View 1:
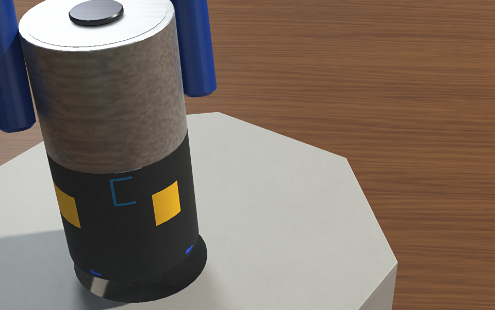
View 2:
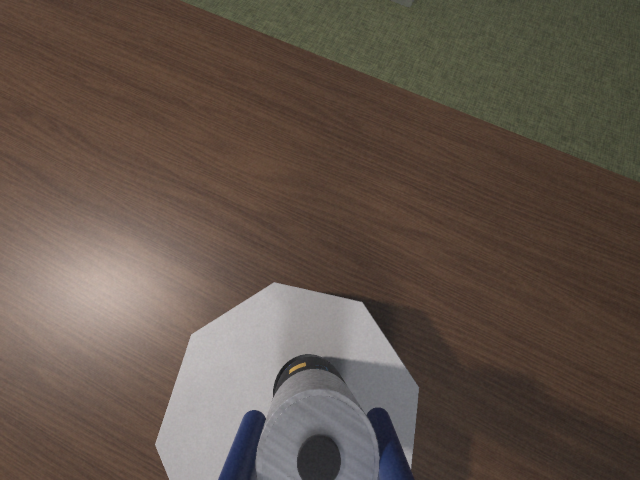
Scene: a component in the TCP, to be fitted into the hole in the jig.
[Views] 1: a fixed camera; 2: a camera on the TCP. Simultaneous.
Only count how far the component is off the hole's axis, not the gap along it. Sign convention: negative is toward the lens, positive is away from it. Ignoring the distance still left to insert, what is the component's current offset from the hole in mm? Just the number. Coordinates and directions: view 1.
-0.8
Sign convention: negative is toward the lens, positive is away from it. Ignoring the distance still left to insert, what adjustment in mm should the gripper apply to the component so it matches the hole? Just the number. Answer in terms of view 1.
0.8
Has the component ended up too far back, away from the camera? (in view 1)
No
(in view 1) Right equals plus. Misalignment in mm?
-1.2 mm
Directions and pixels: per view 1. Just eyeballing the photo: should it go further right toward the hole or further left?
It should go further right.
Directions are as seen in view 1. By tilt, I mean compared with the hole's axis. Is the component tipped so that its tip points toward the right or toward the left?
Its tip points toward the right.
